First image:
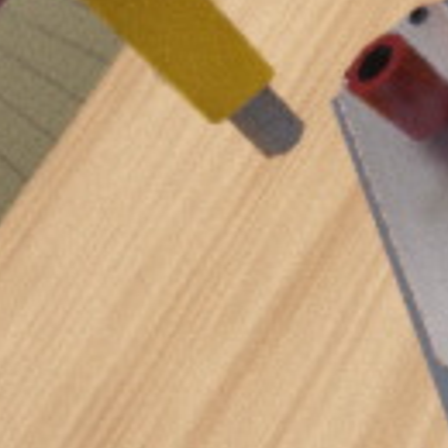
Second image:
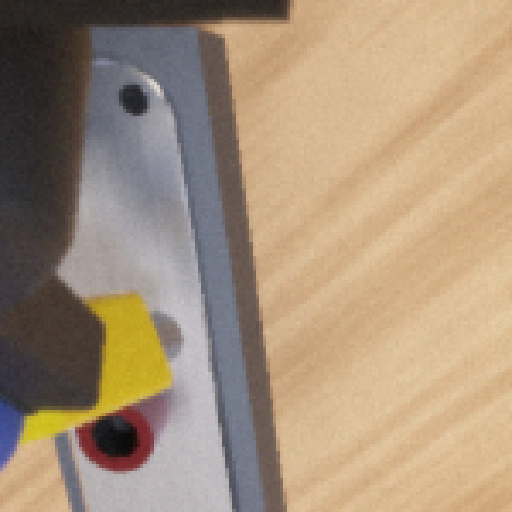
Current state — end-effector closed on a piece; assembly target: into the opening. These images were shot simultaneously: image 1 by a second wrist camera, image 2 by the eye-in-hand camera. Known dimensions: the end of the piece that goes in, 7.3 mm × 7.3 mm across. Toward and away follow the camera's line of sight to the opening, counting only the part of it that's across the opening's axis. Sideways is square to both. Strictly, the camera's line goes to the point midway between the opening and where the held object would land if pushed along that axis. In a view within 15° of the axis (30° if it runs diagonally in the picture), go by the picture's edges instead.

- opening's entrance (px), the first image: (374, 62)
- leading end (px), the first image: (282, 137)
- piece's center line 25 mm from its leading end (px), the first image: (169, 20)
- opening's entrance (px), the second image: (115, 437)
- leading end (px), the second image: (160, 336)
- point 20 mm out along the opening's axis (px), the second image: (85, 477)
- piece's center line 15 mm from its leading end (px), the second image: (117, 348)
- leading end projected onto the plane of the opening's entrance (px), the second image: (173, 321)
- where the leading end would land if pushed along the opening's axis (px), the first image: (338, 178)
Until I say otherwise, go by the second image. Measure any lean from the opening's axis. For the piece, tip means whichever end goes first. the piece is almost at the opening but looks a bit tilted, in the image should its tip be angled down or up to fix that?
its tip should be angled up.
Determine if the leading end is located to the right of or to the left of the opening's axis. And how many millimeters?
right, 13.1 mm
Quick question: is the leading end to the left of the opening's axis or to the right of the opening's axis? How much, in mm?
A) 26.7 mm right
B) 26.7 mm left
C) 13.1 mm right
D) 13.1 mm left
C
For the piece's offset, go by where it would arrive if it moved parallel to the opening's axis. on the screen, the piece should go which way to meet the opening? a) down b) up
a
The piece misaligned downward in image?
No
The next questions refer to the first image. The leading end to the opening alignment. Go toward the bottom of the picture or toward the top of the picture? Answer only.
up
